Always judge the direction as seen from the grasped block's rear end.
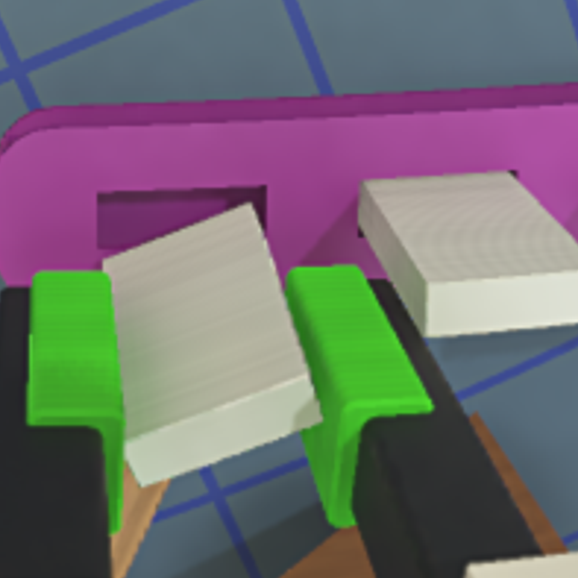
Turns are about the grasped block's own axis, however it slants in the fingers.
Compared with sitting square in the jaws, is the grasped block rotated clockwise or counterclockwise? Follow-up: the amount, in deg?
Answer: 23° counterclockwise
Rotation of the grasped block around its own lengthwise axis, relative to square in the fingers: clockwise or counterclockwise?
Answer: counterclockwise
